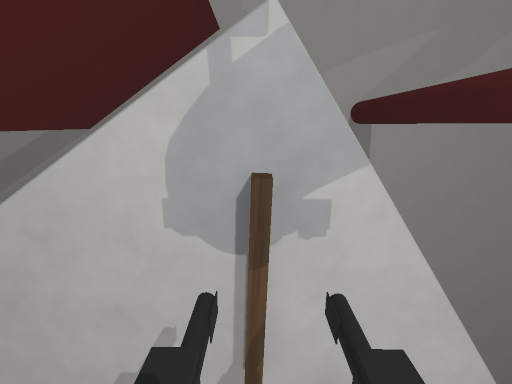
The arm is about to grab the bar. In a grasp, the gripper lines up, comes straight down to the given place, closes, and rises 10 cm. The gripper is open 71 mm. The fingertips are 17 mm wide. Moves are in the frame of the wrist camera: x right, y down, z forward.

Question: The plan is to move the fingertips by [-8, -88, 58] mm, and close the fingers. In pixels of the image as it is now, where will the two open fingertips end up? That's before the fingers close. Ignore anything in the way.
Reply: [218, 174] and [299, 174]

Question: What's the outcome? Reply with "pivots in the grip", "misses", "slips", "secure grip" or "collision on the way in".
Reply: secure grip
